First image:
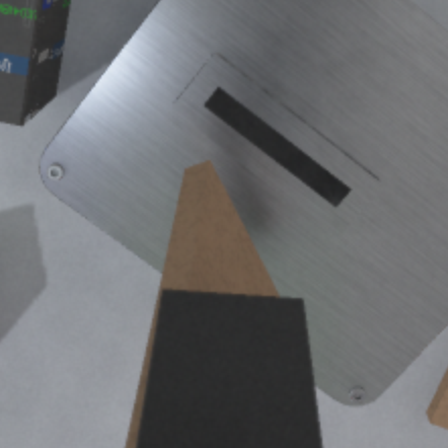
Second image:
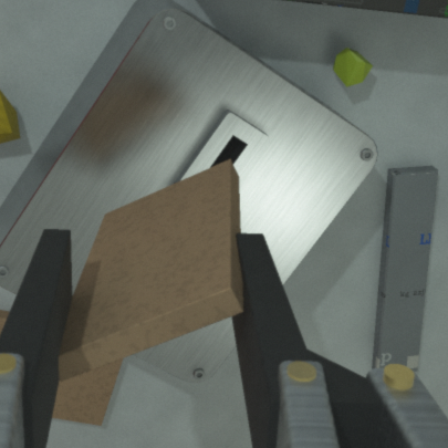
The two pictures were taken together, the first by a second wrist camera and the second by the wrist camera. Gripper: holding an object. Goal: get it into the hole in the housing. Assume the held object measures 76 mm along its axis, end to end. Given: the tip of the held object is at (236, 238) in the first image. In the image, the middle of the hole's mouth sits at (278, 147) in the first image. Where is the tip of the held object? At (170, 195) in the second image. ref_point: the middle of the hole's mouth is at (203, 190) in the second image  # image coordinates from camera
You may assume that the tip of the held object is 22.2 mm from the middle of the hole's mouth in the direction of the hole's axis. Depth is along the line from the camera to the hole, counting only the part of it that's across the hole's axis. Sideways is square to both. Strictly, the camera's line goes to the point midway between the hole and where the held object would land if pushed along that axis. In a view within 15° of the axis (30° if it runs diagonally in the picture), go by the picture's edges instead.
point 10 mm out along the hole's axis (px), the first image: (279, 160)
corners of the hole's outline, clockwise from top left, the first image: (218, 85), (352, 189), (336, 208), (202, 105)
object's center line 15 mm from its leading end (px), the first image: (232, 283)
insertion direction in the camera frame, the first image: [0.02, -0.22, 0.97]
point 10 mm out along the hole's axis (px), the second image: (210, 203)
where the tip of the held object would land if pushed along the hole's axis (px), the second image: (158, 168)
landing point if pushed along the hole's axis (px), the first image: (238, 203)
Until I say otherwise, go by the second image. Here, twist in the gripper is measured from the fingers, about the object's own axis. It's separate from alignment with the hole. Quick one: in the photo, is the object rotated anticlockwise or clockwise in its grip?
It's rotated anticlockwise in its grip.
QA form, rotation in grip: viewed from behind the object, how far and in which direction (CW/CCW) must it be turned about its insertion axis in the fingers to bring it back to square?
27.8° CW
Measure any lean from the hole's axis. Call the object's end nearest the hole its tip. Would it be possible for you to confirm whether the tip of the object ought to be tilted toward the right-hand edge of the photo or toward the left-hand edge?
It ought to be tilted toward the left-hand edge.
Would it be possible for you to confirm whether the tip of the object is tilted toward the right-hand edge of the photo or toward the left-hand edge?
It is tilted toward the right-hand edge.
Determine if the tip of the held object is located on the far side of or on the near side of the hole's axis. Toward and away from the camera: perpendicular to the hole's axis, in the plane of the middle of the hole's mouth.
near side
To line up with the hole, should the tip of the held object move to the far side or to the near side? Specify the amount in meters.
far side, 0.014 m
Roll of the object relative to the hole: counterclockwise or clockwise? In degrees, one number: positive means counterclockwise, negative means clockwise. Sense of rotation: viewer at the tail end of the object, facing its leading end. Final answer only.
-28.7
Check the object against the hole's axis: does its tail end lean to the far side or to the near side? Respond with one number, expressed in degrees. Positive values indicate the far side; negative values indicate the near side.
-6.9
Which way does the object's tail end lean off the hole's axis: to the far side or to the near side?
near side
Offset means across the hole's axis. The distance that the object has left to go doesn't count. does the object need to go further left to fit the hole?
no
